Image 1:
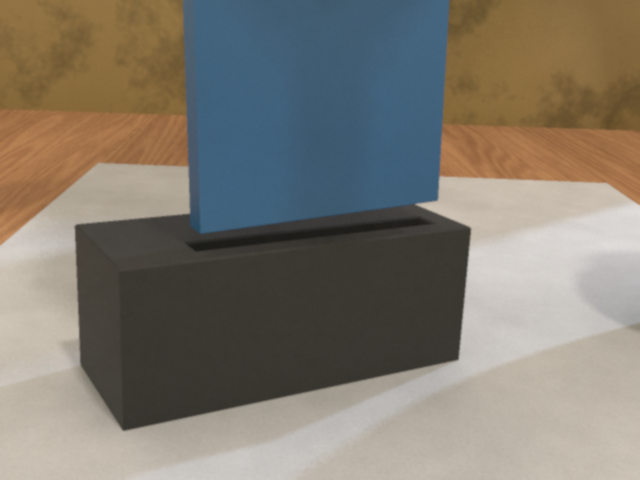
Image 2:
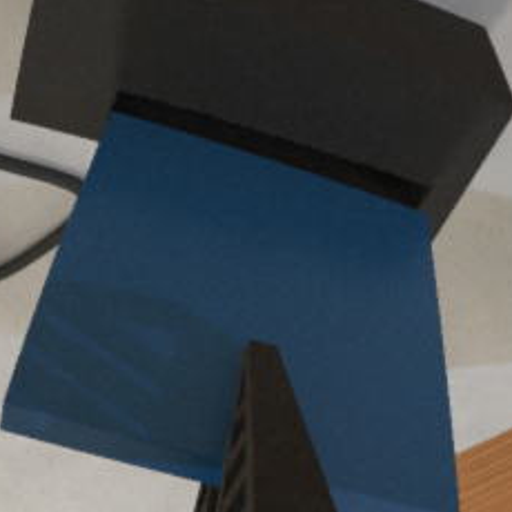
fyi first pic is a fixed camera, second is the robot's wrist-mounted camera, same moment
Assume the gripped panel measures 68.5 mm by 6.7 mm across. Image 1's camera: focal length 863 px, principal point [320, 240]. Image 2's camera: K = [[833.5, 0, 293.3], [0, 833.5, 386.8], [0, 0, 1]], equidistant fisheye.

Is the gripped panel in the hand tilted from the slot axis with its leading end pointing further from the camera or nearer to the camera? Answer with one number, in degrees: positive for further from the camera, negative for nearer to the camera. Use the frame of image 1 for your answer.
1
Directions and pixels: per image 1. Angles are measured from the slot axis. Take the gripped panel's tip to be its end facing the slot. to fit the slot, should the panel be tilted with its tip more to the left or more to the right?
left
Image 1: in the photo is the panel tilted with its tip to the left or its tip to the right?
right
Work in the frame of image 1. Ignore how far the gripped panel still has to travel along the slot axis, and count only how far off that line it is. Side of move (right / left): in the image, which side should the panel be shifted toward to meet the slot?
Left
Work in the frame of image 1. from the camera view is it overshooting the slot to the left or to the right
to the right
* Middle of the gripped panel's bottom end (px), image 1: [321, 213]
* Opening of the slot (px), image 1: [317, 232]
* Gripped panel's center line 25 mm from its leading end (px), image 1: [322, 115]
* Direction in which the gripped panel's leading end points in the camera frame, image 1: [-0.01, 0.95, 0.30]
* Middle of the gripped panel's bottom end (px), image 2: [269, 173]
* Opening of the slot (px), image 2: [273, 151]
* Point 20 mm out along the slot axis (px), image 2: [270, 209]
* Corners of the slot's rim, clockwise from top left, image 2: [117, 90], [429, 188], [415, 212], [109, 119]
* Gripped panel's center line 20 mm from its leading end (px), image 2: [263, 233]
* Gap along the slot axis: 6 mm
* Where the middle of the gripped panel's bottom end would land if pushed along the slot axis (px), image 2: [270, 158]
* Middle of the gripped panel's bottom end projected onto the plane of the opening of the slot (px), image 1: [320, 234]
